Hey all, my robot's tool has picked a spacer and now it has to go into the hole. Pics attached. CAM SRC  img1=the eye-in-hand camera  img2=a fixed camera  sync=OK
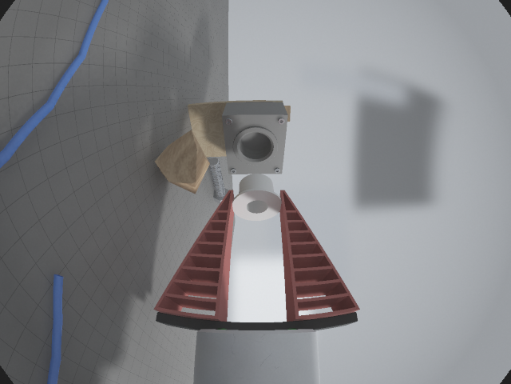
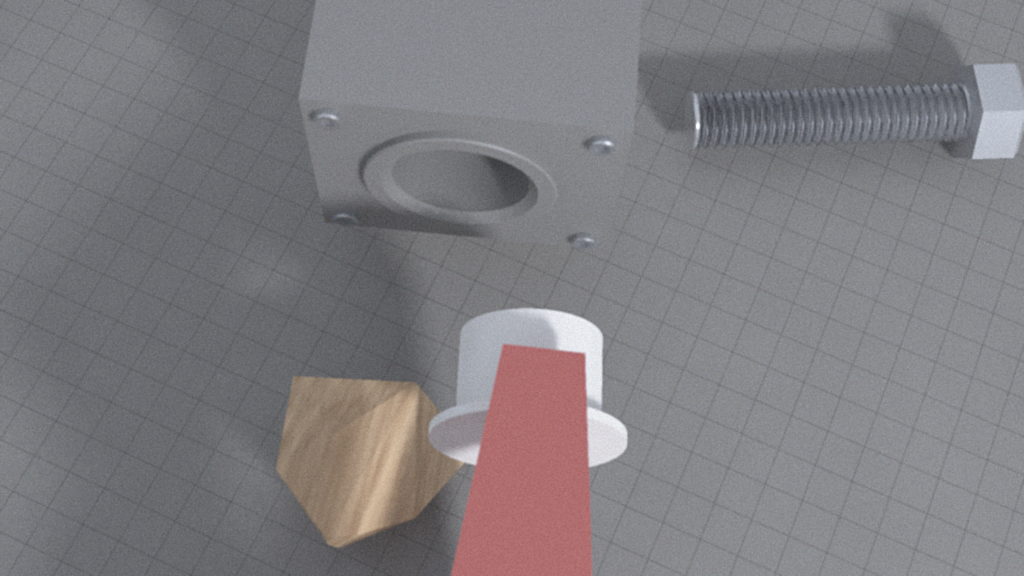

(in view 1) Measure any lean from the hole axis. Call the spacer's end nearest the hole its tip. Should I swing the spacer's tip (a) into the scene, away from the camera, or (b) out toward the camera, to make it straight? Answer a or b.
a
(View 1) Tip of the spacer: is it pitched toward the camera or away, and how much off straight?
Toward, 3°
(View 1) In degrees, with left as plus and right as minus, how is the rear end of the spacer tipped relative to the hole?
-2°
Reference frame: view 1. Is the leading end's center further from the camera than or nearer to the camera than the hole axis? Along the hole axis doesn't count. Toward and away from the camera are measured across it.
further
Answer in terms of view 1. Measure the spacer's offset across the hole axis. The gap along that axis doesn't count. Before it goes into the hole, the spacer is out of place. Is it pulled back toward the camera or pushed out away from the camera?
Pushed out
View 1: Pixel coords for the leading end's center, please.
[256, 186]
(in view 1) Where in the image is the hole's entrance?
[255, 147]
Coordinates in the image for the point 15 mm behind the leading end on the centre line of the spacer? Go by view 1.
[256, 199]
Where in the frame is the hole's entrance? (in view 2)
[459, 188]
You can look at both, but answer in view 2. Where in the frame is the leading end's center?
[531, 337]
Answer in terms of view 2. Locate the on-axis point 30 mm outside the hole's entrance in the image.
[444, 318]
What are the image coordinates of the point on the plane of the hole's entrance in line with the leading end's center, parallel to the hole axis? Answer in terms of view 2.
[544, 196]
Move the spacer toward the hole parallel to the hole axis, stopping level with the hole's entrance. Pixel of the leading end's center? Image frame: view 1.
[255, 163]
